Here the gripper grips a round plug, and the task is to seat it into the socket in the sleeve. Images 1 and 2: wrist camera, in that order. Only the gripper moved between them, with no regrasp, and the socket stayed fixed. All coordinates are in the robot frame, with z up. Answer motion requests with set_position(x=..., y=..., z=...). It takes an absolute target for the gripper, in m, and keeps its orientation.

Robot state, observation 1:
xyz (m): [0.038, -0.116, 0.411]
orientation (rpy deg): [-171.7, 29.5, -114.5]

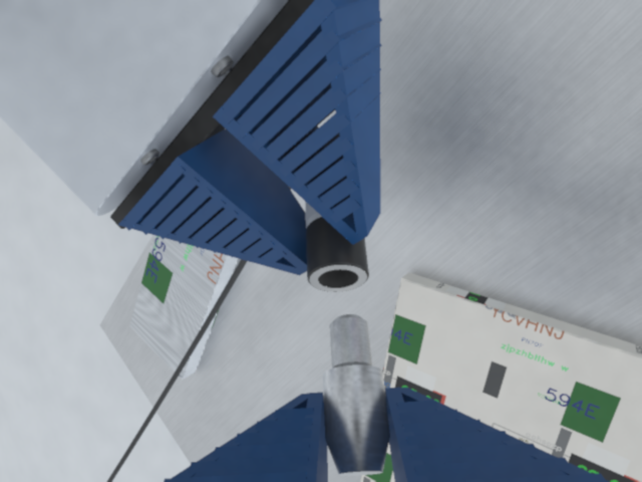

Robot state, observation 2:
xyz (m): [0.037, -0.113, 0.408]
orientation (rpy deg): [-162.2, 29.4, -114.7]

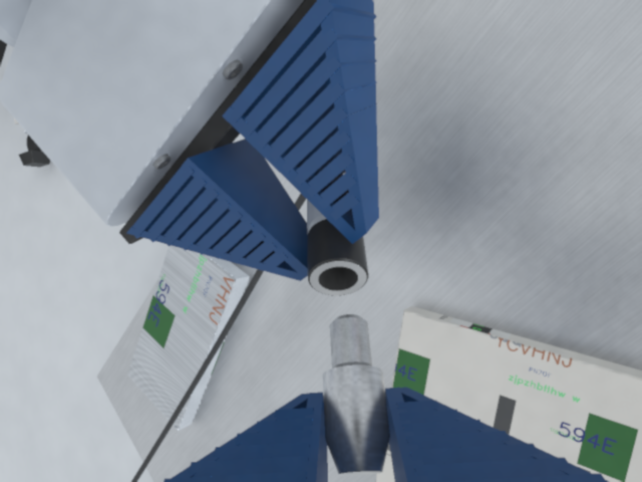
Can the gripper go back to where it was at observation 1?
set_position(x=0.038, y=-0.116, z=0.411)
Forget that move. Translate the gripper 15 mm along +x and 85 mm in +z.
set_position(x=0.052, y=-0.113, z=0.493)
